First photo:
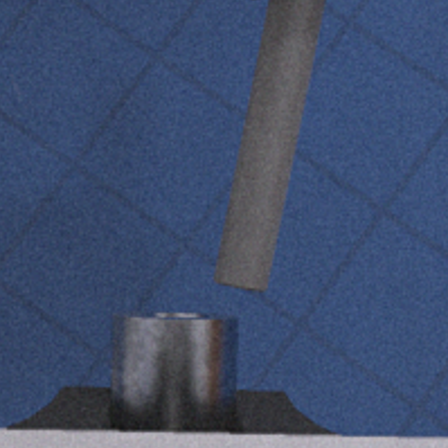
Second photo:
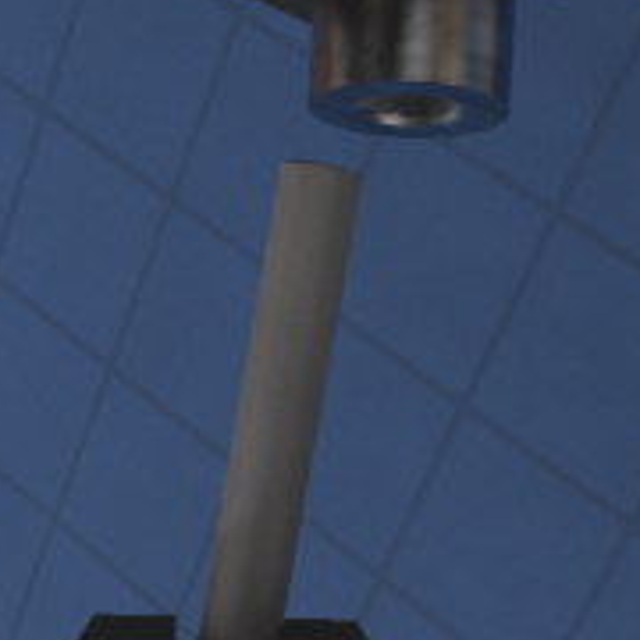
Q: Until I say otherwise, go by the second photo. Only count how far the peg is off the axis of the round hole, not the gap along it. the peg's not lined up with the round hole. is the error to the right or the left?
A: to the left
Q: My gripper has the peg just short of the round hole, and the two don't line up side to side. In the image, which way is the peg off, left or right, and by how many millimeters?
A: Left, 5.5 mm
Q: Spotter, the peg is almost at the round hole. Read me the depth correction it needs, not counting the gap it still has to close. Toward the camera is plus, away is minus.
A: +3.8 mm
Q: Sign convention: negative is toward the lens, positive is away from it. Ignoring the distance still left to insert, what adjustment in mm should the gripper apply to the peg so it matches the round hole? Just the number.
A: -3.8
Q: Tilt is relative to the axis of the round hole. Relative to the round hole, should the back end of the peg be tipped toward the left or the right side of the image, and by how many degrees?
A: Toward the right side, 7 degrees
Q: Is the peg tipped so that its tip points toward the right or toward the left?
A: Its tip points toward the right.
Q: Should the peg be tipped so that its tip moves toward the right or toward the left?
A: Its tip should move toward the left.
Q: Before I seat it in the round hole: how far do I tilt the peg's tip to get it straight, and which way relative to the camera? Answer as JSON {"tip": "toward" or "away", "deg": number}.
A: {"tip": "away", "deg": 6}
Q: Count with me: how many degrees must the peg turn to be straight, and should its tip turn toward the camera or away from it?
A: 6 degrees, away from the camera.
